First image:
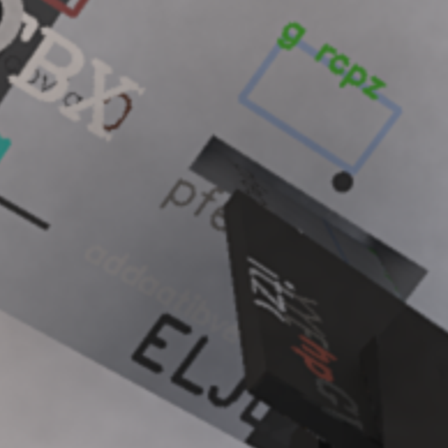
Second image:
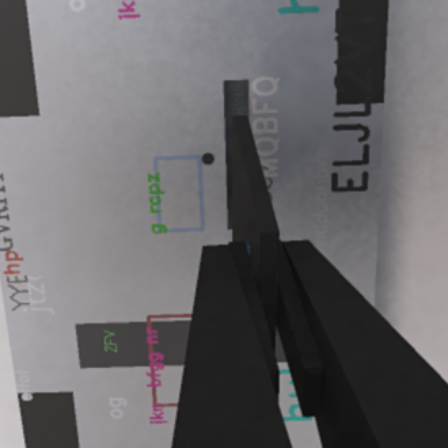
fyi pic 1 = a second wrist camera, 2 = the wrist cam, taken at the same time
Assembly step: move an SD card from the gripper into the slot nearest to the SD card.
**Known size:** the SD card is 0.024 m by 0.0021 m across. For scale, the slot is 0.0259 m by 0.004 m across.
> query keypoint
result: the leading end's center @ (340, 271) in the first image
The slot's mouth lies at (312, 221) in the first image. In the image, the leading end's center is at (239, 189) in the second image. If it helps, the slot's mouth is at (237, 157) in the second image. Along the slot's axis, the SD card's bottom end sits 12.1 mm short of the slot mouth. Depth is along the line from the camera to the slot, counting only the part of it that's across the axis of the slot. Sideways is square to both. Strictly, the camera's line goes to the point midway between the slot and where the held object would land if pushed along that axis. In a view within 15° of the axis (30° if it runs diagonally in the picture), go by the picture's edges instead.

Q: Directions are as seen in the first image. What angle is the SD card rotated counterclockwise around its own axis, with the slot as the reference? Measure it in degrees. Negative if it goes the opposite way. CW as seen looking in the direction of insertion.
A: -1.4
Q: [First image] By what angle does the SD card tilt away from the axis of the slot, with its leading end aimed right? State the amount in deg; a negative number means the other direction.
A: 4.9
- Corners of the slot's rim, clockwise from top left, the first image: (212, 134), (429, 271), (404, 302), (188, 168)
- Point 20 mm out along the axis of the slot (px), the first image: (359, 313)
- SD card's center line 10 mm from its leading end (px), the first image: (355, 323)
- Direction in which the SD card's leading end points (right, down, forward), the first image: [-0.08, -0.40, 0.91]
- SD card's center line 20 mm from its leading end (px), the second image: (255, 264)
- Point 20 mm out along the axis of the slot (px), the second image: (243, 212)
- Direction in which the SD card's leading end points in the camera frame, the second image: [-0.05, -0.46, 0.89]
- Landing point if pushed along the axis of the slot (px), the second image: (236, 158)
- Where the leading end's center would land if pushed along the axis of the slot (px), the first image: (312, 219)
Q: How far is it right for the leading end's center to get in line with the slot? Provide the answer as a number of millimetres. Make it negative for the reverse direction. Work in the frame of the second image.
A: 0.2
